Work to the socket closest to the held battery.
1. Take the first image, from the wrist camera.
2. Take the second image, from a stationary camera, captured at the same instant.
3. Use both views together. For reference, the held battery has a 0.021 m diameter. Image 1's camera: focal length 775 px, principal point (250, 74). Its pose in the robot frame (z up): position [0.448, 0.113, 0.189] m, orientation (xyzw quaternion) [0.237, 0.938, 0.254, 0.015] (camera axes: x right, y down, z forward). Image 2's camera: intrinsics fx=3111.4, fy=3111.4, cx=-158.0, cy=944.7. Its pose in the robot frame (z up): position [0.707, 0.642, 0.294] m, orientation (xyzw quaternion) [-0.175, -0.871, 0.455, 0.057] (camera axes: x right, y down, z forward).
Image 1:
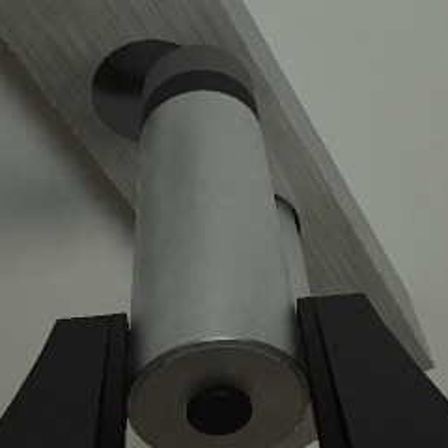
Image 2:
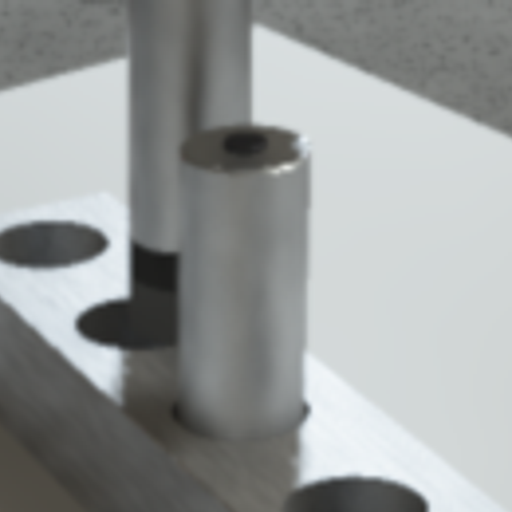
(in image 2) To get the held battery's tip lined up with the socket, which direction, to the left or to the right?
left
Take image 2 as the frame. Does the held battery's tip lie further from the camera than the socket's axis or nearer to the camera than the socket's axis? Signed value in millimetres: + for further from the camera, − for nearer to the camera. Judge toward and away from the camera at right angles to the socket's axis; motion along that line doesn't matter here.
0
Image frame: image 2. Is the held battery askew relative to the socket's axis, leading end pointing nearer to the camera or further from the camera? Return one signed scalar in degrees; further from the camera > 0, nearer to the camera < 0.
0
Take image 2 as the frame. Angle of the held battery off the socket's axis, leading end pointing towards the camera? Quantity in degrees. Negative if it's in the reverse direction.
0
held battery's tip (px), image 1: (198, 92)
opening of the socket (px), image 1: (152, 93)
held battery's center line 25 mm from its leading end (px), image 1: (203, 169)
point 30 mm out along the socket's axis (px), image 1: (149, 190)
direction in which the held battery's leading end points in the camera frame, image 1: [-0.09, -0.48, 0.87]
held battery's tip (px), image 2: (188, 321)
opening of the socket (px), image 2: (139, 322)
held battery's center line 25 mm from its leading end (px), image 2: (189, 186)
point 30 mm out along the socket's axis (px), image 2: (138, 160)
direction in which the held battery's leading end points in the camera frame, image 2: [0.06, 0.81, 0.58]
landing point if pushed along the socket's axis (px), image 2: (188, 322)
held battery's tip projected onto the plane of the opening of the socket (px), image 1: (198, 92)
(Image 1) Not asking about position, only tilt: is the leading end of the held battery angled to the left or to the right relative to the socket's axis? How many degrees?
0°
